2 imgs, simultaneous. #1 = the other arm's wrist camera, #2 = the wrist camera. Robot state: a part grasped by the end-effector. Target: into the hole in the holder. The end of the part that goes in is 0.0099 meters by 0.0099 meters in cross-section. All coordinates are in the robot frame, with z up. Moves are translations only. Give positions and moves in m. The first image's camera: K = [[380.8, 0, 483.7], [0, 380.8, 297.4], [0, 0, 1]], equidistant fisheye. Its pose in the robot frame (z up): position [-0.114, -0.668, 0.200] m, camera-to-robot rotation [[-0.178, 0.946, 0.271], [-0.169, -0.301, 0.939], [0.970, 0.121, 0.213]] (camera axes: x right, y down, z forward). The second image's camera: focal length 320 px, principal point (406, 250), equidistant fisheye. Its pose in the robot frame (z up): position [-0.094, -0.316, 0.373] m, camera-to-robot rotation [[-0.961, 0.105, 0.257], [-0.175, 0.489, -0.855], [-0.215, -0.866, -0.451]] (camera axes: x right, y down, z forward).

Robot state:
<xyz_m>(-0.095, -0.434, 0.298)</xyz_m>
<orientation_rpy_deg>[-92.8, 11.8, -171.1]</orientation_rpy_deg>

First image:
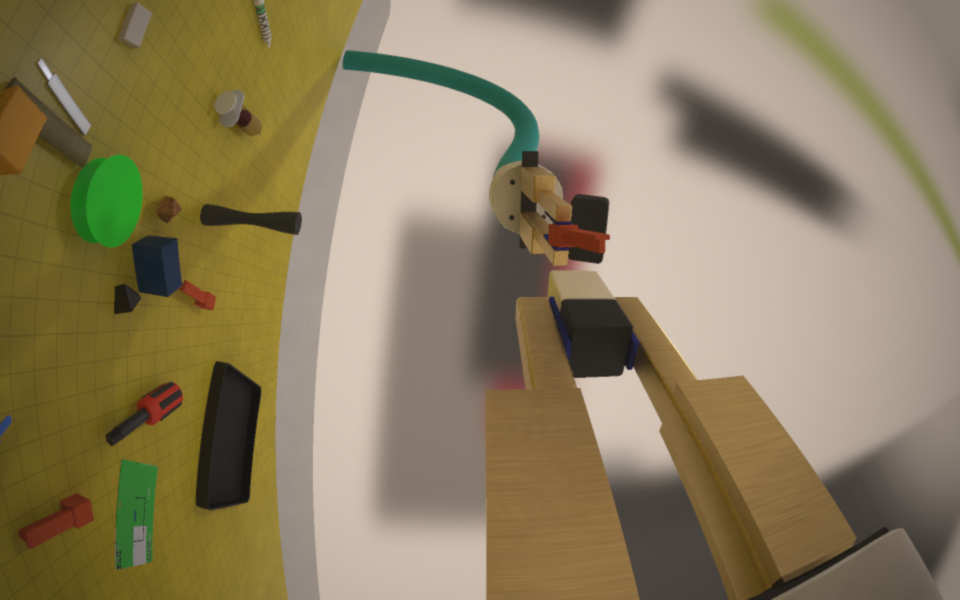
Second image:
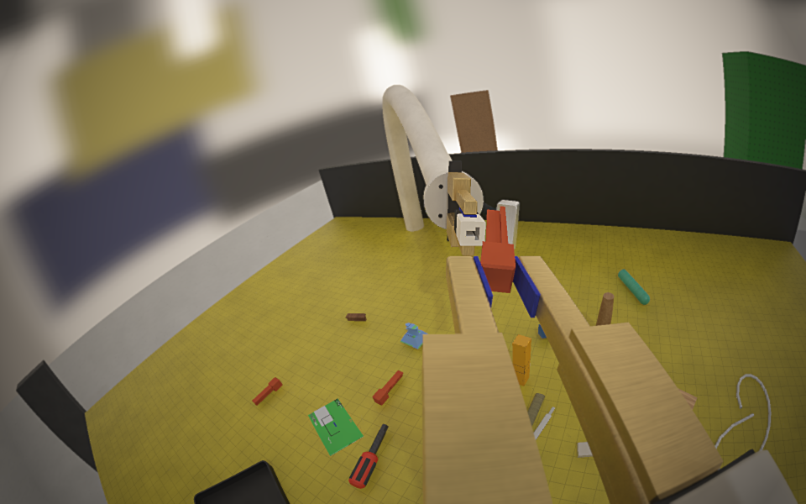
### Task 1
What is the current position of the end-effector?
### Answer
(-0.095, -0.434, 0.298)

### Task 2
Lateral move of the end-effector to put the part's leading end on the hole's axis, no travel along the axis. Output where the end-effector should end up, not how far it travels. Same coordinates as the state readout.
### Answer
(-0.088, -0.429, 0.269)
